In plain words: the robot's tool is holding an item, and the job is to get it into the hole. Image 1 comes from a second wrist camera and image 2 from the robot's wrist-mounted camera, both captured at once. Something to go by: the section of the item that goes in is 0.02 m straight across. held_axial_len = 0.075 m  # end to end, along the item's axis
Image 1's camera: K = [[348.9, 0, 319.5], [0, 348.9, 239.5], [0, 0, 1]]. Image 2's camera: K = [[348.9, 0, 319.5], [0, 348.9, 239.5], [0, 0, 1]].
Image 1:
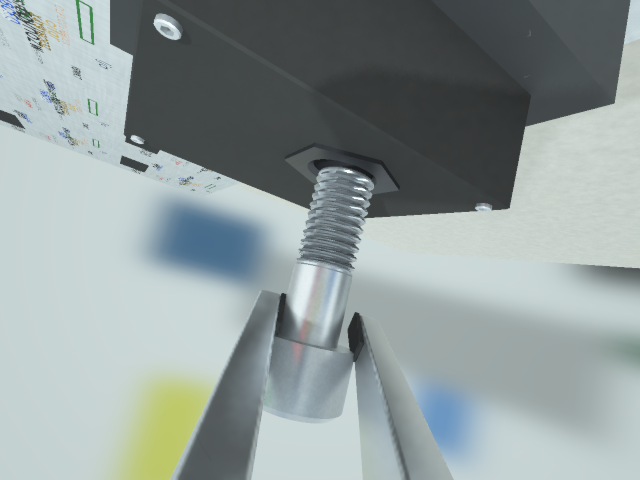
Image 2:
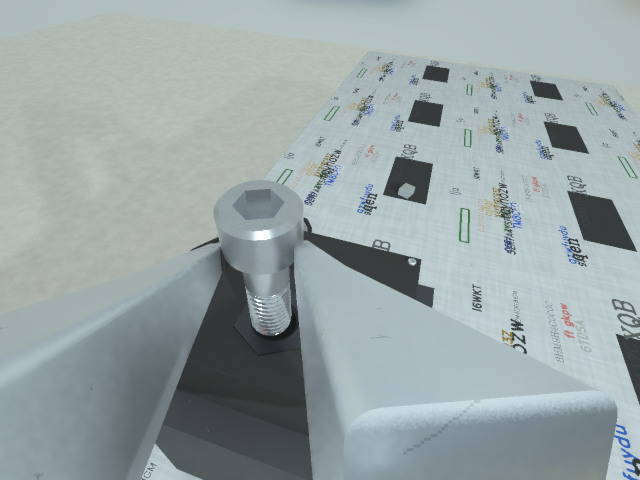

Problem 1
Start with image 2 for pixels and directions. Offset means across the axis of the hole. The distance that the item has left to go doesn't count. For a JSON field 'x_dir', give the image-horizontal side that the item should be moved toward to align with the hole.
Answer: right
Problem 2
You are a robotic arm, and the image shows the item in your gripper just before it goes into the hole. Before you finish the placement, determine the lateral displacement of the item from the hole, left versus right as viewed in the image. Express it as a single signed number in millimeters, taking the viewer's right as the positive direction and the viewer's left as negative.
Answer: -2 mm
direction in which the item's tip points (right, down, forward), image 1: [0.24, -0.95, 0.18]
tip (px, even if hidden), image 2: (271, 318)
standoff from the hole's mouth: 1 mm
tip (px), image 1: (346, 178)
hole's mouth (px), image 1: (341, 175)
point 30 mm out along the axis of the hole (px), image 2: (272, 280)
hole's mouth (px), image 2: (275, 319)
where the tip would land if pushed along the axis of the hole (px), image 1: (346, 176)
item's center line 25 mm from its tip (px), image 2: (268, 289)
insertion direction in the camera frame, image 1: [0.26, -0.96, 0.14]
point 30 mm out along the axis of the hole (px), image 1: (319, 259)
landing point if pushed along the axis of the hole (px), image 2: (271, 319)
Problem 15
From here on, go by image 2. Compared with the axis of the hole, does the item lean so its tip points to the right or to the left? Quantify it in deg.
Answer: right, 0.8°
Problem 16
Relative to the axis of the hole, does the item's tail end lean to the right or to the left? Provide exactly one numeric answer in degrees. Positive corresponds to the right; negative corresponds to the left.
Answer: -0.8
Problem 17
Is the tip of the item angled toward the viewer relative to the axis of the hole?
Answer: no
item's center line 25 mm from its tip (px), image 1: (329, 248)
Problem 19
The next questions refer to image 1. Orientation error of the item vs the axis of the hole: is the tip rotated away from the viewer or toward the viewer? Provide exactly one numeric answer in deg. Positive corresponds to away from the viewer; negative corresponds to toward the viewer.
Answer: 2.7
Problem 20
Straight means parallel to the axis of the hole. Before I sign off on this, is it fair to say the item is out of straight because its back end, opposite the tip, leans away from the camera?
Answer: No
